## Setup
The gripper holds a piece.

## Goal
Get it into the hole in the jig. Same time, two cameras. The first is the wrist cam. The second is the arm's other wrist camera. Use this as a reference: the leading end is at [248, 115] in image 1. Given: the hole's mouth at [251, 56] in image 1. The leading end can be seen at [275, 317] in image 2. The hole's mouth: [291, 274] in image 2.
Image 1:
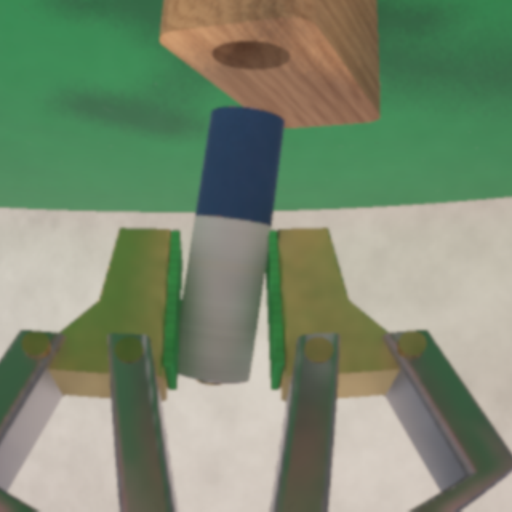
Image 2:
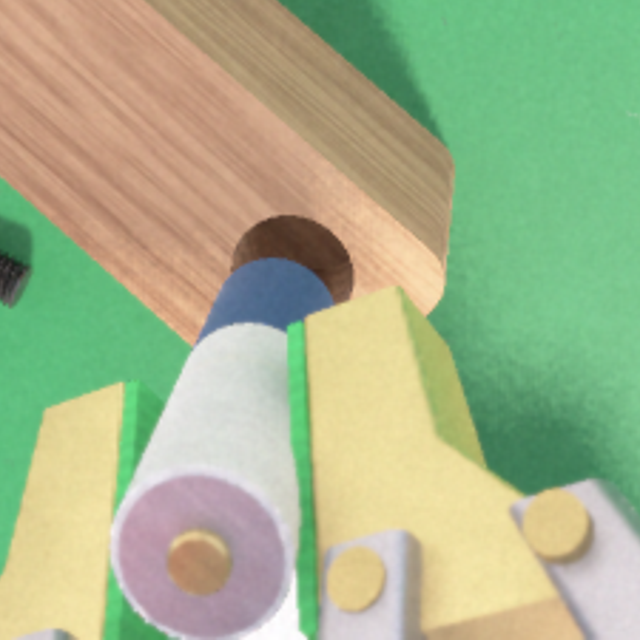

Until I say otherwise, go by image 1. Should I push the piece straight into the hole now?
Not yet. Tilt the piece's tail end 5° right and 2° to the near side, pivoting on its leading end. Then slide it straight in.

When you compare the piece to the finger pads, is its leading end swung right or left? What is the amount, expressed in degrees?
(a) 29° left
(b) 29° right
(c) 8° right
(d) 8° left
c

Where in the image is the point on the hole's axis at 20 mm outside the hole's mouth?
[246, 154]

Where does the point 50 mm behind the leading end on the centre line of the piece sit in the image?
[210, 376]

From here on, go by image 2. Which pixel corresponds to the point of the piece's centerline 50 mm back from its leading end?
[200, 557]

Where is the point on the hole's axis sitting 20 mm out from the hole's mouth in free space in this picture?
[263, 346]

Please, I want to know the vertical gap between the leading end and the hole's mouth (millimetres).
12 mm

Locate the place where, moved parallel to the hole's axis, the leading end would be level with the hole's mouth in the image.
[292, 274]

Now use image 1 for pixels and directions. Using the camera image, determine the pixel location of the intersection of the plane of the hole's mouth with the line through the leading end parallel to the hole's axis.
[251, 55]

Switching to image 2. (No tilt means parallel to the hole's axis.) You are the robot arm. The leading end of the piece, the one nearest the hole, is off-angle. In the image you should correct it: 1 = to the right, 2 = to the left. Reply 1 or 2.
1

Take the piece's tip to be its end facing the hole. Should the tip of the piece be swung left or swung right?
It should be swung right.

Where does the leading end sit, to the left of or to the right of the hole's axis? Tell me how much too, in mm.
0 mm

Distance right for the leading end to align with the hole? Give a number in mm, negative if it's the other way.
0
